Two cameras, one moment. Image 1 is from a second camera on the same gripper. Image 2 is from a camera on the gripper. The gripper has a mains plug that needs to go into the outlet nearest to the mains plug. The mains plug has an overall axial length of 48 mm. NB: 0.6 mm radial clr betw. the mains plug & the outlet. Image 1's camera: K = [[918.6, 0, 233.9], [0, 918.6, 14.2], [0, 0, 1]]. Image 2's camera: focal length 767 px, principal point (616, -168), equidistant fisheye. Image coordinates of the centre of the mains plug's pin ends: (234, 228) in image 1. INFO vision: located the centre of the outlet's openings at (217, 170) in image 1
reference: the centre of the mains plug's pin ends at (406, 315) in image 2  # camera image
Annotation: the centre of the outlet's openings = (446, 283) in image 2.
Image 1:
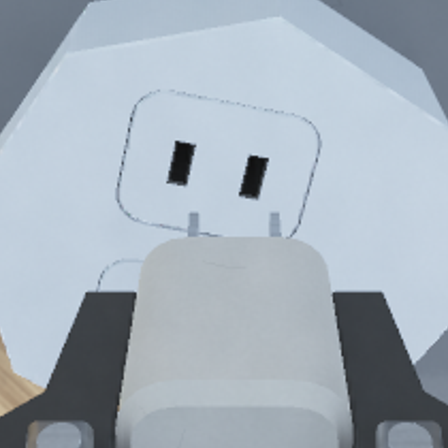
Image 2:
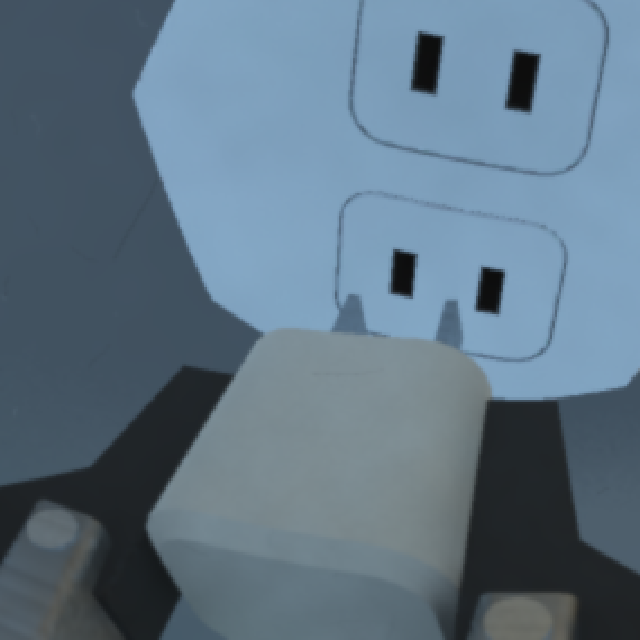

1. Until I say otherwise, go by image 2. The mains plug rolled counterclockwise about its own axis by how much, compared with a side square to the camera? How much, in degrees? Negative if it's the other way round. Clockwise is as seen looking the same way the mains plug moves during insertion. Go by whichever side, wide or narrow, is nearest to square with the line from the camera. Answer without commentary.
22

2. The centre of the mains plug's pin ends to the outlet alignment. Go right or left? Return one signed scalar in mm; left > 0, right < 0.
-3.8

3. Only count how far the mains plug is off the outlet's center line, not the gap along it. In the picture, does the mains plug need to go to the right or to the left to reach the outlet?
It needs to go to the right.

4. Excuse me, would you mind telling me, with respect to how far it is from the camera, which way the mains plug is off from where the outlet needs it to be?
Too near the camera

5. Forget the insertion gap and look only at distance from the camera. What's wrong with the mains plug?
Too close to the camera.

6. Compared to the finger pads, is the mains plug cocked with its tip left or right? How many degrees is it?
0 degrees

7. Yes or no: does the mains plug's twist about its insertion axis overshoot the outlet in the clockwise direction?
No

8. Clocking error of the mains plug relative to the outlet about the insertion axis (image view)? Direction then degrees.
CCW 12 deg
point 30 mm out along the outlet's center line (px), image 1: (213, 276)
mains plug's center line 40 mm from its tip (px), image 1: (234, 416)
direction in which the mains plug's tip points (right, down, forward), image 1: [0.00, -0.34, 0.94]
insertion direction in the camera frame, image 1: [0.00, -0.34, 0.94]
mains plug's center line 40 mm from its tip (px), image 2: (325, 550)
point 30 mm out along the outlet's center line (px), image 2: (407, 419)
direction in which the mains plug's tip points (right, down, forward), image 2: [-0.05, 0.00, 1.00]
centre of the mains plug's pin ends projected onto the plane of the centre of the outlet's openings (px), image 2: (423, 265)
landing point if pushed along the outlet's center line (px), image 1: (234, 186)
